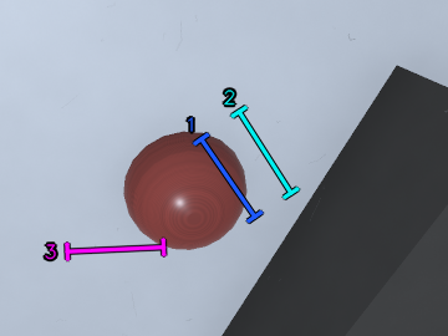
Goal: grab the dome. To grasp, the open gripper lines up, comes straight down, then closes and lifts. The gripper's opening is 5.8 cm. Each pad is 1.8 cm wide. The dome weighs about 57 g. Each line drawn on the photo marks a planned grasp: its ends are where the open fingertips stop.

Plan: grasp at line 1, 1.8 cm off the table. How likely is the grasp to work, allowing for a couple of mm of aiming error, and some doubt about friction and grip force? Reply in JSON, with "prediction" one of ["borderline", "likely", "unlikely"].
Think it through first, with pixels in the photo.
Open fingertips: [201, 139] and [254, 216]
Way in: clear.
The fingers overlap it by 1.4 cm from their tips.
They meet a corner or a slope.
That's too steep for friction to hold.
Answer: {"prediction": "unlikely"}
